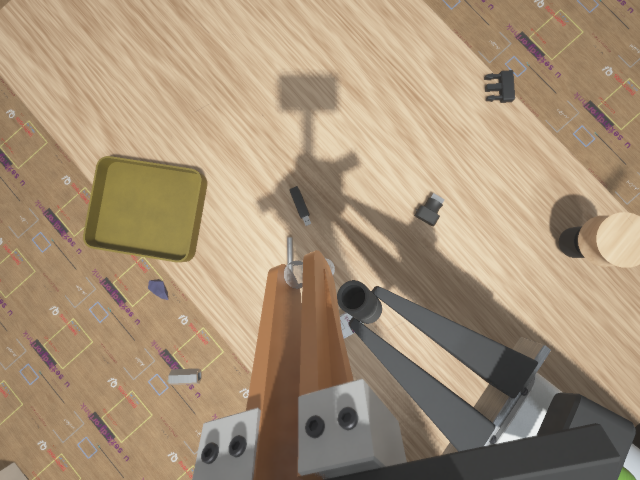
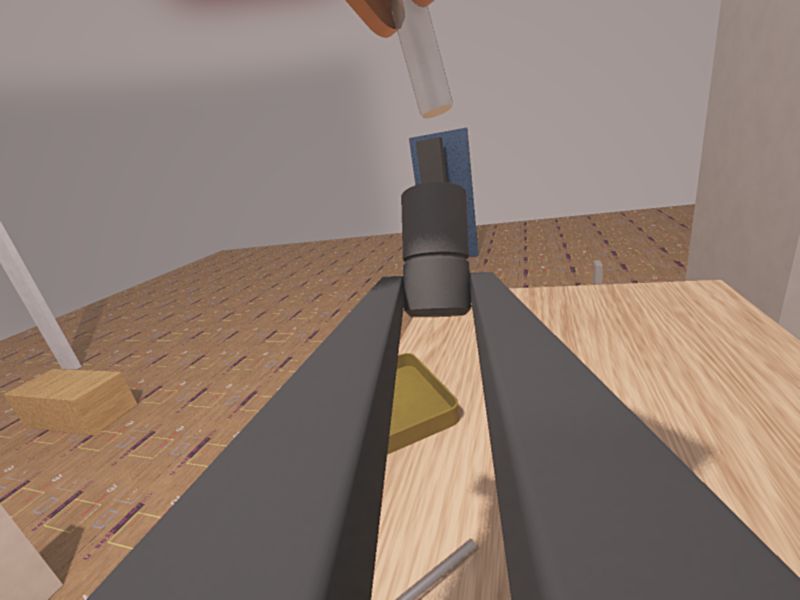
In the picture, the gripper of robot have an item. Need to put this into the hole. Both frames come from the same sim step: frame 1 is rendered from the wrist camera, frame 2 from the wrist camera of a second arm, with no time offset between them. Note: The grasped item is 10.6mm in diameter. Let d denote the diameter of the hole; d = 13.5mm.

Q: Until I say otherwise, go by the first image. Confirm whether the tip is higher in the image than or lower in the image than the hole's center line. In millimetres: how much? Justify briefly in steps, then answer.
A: Tip at (324, 268), hole at (352, 296)
Gap along the axis ≈ 29.4 mm
Pushed straight in, it lands at (343, 285)
Its miss has a component of 12.2 px toward the top of the picture
Scale that way ≈ 1.77 px/mm
Offset = 12.2 / 1.77 = 6.9 mm
Final answer: Higher, 6.9 mm
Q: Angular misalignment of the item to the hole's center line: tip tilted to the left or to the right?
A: Left
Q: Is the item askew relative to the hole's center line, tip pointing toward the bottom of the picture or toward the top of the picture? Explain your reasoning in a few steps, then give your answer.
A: Tip at (324, 268)
30 mm back along its center line: (304, 273)
If it were straight, that would be at (298, 246)
The difference has a component of 25.2 px toward the bottom of the picture
At about 2.31 px/mm, that's 25.2 / 2.31 = 10.9 mm
Its rear end leans asin(10.9 / 30) = 21° that way, so its tip points toward the top of the picture
Final answer: Up
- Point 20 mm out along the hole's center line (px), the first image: (340, 286)
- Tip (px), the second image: (437, 111)
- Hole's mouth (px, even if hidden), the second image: (433, 194)
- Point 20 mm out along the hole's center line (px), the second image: (430, 126)
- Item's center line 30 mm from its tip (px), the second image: (409, 8)
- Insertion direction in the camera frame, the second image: [0.03, 1.00, -0.09]
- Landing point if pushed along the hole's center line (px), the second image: (440, 203)
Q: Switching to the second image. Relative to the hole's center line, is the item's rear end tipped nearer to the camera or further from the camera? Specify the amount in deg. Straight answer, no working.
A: Nearer, 17°
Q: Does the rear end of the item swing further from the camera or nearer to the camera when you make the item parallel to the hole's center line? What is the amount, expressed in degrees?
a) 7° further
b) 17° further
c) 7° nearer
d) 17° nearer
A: b
